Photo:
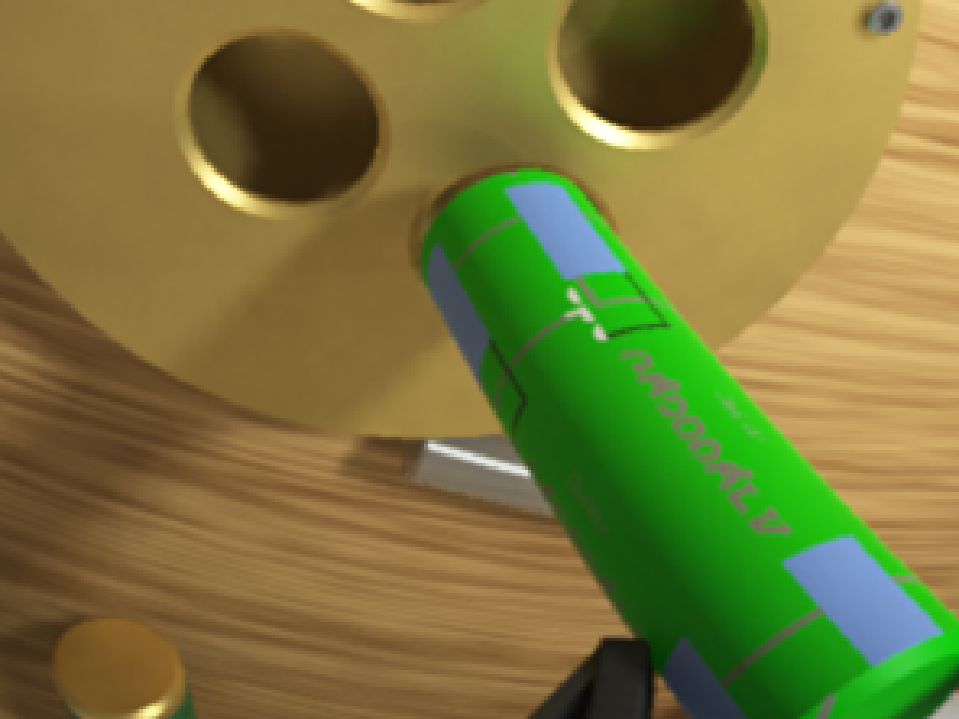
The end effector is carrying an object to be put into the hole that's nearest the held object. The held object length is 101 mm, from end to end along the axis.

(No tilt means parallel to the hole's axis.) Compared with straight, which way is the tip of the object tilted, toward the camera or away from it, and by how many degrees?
Toward the camera, 6°

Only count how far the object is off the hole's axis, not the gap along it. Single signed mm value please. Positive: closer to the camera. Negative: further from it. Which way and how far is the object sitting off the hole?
11.1

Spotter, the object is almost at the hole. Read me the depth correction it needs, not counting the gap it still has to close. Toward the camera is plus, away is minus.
-11.1 mm

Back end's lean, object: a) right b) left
a

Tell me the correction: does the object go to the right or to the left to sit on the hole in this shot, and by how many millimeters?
To the right, 1.6 millimeters
